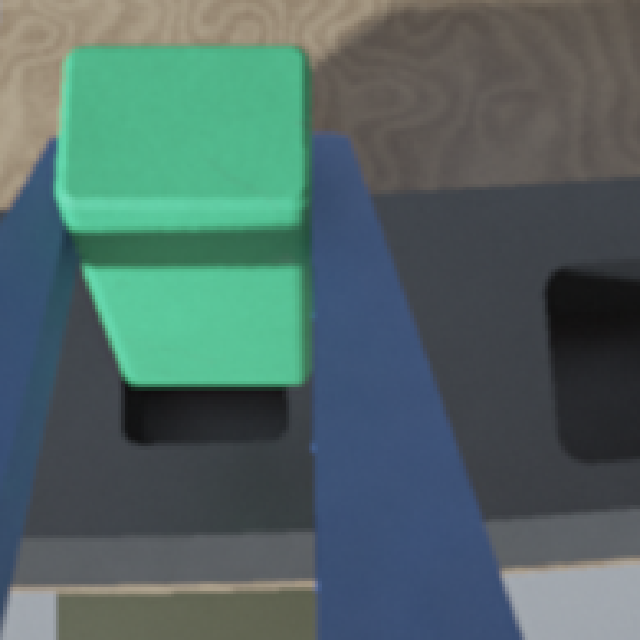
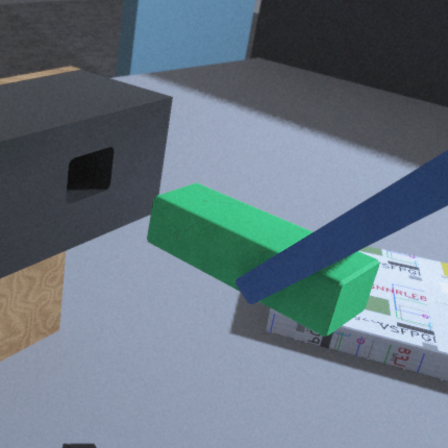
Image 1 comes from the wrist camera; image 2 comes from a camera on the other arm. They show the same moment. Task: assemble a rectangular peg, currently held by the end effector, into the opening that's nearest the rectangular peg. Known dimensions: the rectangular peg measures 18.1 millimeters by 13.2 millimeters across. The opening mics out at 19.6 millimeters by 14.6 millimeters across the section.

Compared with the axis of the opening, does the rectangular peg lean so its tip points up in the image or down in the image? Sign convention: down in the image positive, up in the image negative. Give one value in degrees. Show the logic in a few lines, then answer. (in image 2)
Tip at (171, 211)
30 mm back along its center line: (278, 262)
If it were straight, that would be at (280, 260)
The difference has a component of 3.0 px down in the image
At about 4.47 px/mm, that's 3.0 / 4.47 = 0.7 mm
Its rear end leans asin(0.7 / 30) = 1° that way, so its tip points up in the image
Answer: -1

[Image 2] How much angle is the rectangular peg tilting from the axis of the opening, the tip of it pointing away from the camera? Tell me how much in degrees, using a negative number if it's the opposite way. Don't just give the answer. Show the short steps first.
If it were straight, the rectangular peg would be seen about 60° from end-on
It's seen about 59° from end-on
Its rear end leans 60 - 59 = 1° toward the camera, so its tip points away from the camera
Answer: 1

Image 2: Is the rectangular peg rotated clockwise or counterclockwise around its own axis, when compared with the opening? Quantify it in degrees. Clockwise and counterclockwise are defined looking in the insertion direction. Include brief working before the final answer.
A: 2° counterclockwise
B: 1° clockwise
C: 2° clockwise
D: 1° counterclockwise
Across its tip, its midline runs from (167, 232) to (175, 190)
Matched to the opening, that would run from (168, 231) to (174, 190)
So it's rolled about 2° clockwise
Answer: C

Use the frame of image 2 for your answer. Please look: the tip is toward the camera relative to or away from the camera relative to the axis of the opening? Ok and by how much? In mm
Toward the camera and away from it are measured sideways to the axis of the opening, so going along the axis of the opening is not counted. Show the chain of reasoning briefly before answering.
Image 2: tip at (171, 211), opening at (90, 175)
Image 1: tip at (218, 321), opening at (203, 383)
Let g be the gap along the axis, d the offset away from image 2's camera, and s the offset downward in image 2
s ≈ 0.0 mm
In image 2 it looks 22.7 mm out along the axis: 0.79 g + 0.61 d = 22.7
In image 1 it looks 3.4 mm across the axis (right is positive): -0.68 d + 0.74 s = 3.4
Solving: g = 32.6 mm, d = -5.0 mm
Answer: Toward, 5.0 mm

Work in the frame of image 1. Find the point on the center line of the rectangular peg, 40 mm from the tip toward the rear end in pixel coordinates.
(191, 160)

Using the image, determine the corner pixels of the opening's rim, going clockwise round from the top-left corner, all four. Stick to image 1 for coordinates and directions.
(121, 327), (285, 321), (289, 440), (121, 446)

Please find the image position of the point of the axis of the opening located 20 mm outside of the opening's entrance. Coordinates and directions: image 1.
(186, 335)

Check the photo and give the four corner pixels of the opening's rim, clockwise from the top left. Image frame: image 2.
(68, 159), (114, 145), (110, 189), (65, 205)

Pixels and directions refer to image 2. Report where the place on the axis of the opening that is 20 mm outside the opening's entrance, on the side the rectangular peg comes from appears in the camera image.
(143, 198)

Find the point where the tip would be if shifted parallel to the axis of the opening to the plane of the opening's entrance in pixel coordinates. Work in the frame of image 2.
(80, 170)

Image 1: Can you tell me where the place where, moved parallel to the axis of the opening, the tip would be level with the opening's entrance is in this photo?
(241, 402)

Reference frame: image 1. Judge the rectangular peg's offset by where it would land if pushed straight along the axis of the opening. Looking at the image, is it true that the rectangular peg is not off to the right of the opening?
No

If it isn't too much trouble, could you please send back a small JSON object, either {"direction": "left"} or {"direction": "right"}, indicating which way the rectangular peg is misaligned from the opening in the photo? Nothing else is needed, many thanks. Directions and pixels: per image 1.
{"direction": "right"}

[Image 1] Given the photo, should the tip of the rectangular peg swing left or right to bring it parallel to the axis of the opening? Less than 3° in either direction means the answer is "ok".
ok

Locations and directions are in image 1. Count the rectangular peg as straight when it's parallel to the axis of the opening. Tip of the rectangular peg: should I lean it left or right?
Right.
